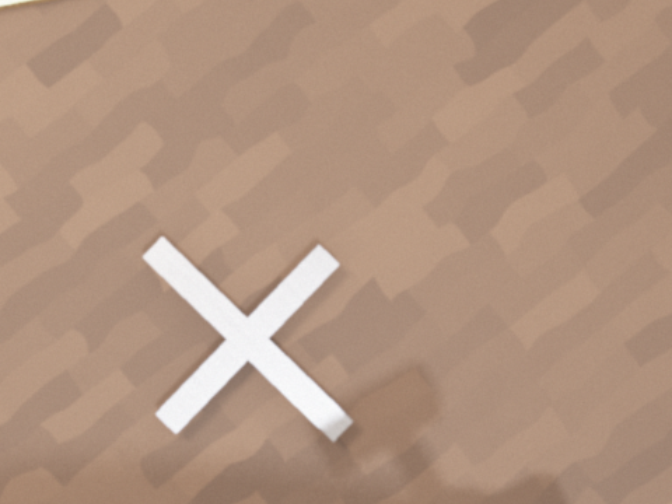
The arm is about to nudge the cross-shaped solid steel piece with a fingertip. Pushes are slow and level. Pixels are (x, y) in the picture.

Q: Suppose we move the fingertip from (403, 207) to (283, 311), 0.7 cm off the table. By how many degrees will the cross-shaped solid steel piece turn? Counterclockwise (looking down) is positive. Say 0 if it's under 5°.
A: 0
